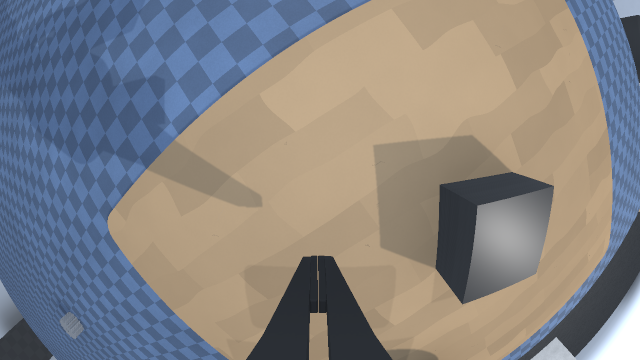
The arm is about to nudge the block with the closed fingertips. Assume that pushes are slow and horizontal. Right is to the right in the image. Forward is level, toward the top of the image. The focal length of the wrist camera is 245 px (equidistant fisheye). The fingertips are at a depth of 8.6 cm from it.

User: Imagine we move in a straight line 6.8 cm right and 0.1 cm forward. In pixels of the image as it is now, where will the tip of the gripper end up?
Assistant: (477, 247)

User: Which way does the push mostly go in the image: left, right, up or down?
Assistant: right

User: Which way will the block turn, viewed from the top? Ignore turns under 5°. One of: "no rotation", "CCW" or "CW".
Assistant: no rotation

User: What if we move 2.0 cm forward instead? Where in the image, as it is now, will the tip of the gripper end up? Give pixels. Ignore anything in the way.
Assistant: (317, 211)

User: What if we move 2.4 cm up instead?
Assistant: (318, 304)

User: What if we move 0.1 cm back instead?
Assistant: (317, 264)

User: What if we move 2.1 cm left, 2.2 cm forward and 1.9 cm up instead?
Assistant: (239, 227)
